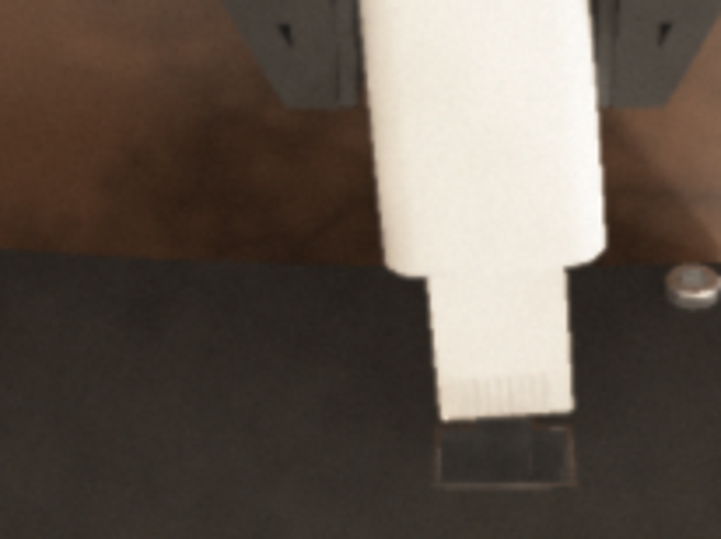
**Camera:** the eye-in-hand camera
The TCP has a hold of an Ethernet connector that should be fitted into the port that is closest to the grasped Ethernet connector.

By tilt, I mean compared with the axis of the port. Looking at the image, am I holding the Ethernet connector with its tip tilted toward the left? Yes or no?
No

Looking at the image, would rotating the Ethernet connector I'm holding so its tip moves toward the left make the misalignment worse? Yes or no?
No

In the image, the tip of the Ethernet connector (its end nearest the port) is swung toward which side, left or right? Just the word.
right

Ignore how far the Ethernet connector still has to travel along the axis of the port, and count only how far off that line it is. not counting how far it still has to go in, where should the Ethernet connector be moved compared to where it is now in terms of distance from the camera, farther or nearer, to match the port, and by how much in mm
nearer, 1 mm

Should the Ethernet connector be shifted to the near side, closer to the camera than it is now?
Yes

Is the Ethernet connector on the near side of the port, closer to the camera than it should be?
No

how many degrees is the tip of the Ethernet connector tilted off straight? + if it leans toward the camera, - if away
+17.3°

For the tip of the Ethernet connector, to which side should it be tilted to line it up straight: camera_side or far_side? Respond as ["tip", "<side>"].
["tip", "far_side"]
